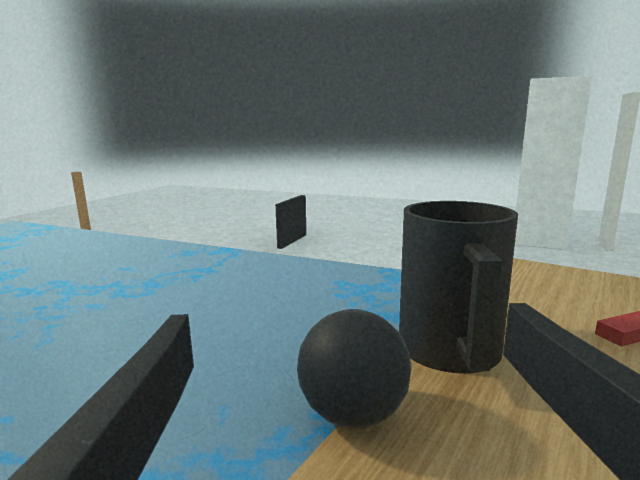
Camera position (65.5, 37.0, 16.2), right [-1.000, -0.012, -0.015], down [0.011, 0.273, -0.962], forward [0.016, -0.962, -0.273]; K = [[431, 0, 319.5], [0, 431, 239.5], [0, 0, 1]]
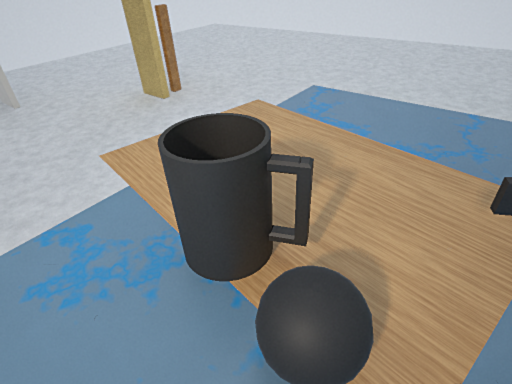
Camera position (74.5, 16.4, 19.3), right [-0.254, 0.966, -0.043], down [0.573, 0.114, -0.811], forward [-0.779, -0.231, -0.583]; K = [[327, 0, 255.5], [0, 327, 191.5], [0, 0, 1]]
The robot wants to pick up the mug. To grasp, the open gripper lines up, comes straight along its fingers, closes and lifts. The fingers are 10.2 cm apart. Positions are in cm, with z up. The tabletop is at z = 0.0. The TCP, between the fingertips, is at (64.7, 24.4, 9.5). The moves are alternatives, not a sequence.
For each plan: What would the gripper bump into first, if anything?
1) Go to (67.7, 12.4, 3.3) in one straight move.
The ball
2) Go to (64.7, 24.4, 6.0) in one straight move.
Nothing
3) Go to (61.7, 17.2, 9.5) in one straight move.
Nothing
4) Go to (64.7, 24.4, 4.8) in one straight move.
Nothing
